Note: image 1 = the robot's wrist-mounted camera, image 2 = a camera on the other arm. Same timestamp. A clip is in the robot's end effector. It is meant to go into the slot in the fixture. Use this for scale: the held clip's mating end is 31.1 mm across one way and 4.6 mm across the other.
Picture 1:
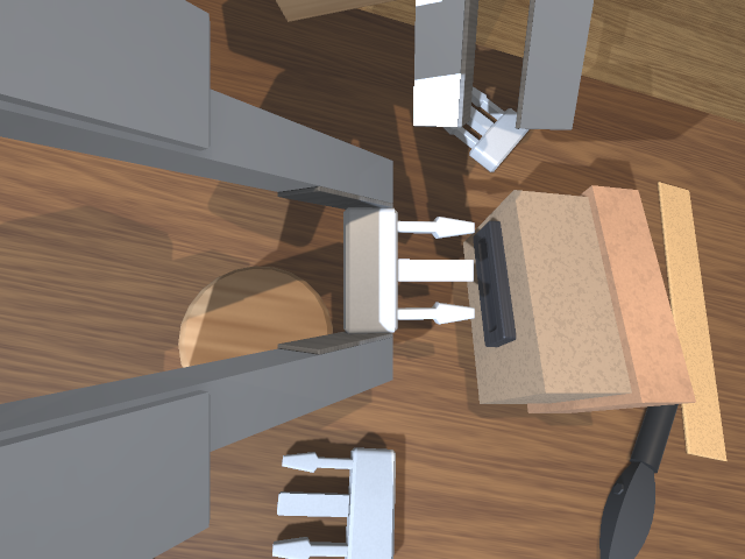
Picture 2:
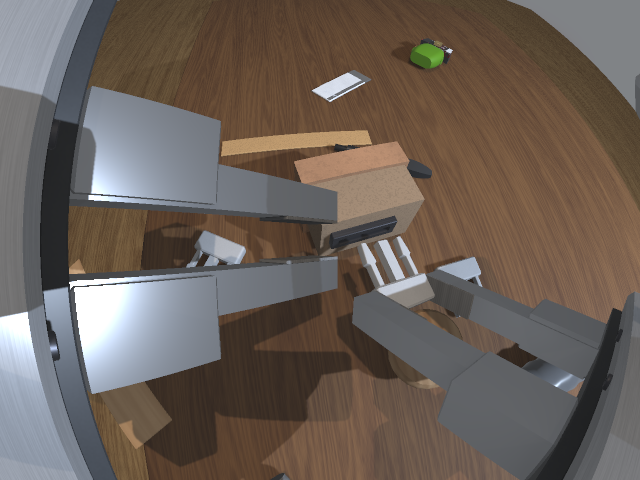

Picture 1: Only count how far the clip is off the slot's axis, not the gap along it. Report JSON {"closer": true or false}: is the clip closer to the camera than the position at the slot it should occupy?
{"closer": true}
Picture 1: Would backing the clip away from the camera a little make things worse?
No
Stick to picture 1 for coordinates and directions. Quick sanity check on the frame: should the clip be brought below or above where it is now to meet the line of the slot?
Below
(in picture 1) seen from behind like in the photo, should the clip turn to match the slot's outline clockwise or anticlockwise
anticlockwise
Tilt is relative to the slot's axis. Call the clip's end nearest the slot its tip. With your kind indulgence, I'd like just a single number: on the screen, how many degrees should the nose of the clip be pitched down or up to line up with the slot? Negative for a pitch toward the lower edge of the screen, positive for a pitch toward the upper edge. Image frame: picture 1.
-3°
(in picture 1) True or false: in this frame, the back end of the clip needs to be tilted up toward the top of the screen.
True
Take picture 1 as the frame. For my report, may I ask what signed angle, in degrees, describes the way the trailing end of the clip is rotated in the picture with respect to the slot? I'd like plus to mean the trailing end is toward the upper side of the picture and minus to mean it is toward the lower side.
-3°
